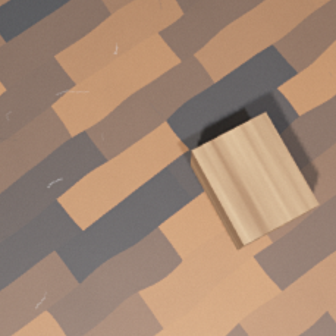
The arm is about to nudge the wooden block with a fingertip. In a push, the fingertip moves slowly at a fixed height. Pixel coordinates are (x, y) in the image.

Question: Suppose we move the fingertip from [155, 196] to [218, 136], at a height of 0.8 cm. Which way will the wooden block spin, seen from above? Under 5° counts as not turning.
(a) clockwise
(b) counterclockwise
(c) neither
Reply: a
